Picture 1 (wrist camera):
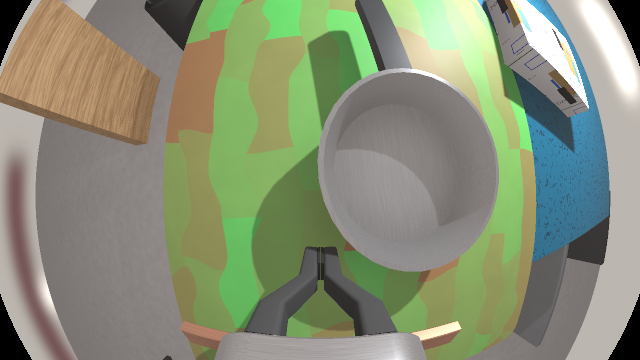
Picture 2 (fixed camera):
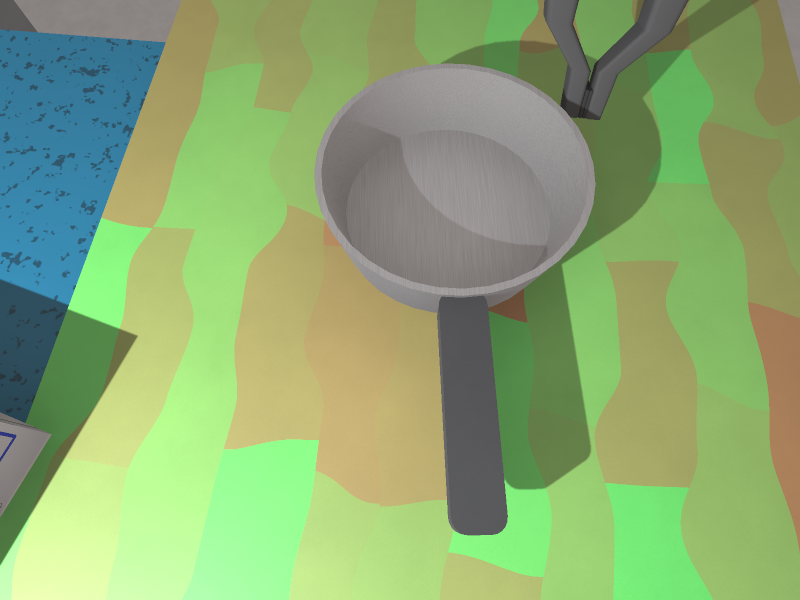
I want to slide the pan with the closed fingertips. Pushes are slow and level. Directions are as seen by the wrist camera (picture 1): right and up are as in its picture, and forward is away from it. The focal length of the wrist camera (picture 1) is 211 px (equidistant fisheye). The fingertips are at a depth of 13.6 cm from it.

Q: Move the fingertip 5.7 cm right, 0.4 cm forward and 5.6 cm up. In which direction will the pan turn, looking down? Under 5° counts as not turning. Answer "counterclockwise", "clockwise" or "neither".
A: neither

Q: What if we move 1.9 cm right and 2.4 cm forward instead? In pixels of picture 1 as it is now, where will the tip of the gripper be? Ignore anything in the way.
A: (344, 244)
